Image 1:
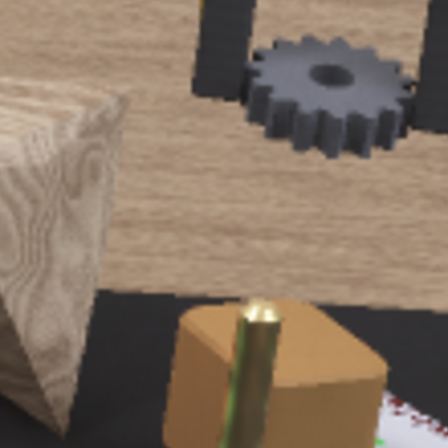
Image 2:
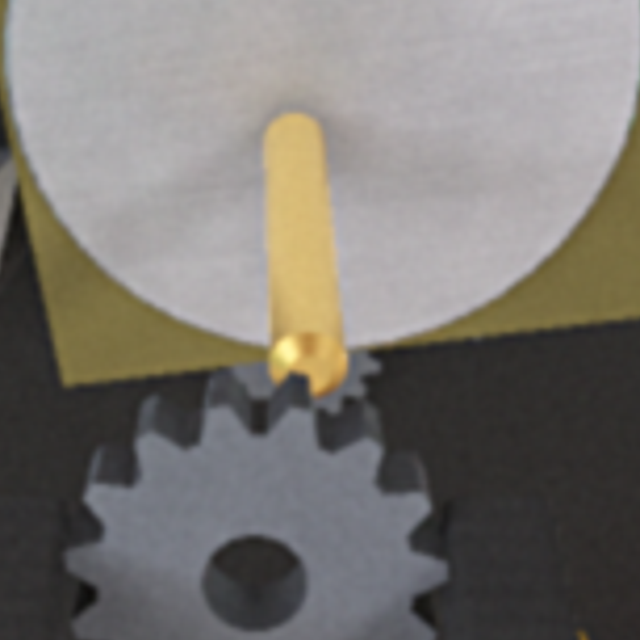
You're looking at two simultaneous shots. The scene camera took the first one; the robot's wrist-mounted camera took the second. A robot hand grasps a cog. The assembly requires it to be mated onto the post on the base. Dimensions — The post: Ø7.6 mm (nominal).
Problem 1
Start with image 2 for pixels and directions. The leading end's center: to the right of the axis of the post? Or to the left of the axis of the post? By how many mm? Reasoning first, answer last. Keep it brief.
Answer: Leading end at (255, 539), post at (308, 374)
Gap along the axis ≈ 37.6 mm
Pushed straight on, it lands at (253, 305)
Its miss has a component of 52.8 px to the left
Scale that way ≈ 10.46 px/mm
Offset = 52.8 / 10.46 = 5.0 mm
=> 5.0 mm left

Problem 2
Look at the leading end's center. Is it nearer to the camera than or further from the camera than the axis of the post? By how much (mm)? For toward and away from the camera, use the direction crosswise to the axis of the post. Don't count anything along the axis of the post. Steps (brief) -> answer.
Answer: Image 2: leading end at (255, 539), post at (308, 374)
Image 1: leading end at (324, 115), post at (262, 304)
Let g be the gap along the axis, d the offset away from image 2's camera, and s the offset to the right in image 2
s ≈ -5.0 mm
In image 2 it looks 12.2 mm out along the axis: 0.51 g + 0.86 d + 0.03 s = 12.2
In image 1 it looks 32.0 mm out along the axis: 0.93 g + 0.37 d - 0.01 s = 32.0
Solving: g = 37.5 mm, d = -7.9 mm
=> 7.9 mm nearer

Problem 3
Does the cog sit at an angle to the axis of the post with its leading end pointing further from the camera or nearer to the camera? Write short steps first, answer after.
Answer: If it were straight, the cog would be seen about 36° from end-on
It's seen about 25° from end-on
Its rear end leans 36 - 25 = 11° nearer to the camera, so its leading end points further from the camera
=> Further
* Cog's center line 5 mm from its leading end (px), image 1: (329, 89)
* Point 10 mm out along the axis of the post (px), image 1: (270, 249)
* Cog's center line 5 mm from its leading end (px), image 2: (255, 568)
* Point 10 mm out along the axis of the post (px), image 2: (312, 429)
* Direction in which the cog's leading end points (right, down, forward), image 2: [0.03, -0.37, 0.93]
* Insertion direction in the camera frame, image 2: [0.02, -0.53, 0.85]
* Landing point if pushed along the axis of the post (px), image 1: (290, 326)
